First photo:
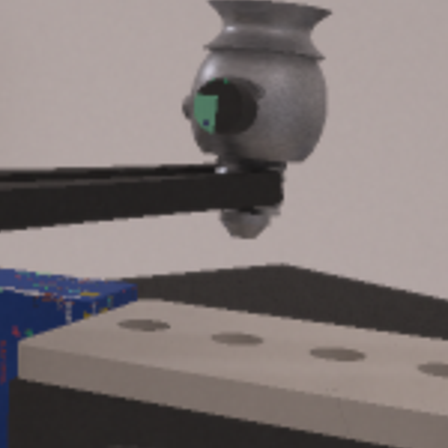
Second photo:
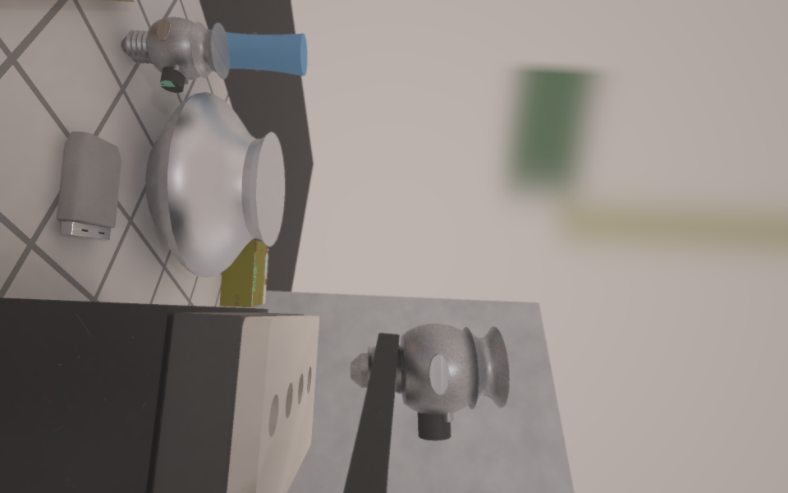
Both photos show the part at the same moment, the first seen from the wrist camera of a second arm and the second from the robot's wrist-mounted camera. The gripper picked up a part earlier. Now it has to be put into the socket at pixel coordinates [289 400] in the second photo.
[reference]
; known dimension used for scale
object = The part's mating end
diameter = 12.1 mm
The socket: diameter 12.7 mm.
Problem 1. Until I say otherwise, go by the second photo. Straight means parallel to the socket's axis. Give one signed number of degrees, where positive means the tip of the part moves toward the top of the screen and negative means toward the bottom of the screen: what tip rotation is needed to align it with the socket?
3.9

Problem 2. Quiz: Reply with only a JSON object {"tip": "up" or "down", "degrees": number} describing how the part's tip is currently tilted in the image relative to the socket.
{"tip": "down", "degrees": 3.9}

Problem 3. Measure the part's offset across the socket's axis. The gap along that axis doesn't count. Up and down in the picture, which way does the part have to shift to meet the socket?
Down

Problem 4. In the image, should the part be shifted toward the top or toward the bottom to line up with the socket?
Toward the bottom

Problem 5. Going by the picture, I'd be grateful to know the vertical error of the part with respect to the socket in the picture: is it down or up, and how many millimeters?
Up, 11 mm

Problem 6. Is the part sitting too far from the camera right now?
No

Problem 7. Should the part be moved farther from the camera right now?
Yes

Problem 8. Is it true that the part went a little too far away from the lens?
No
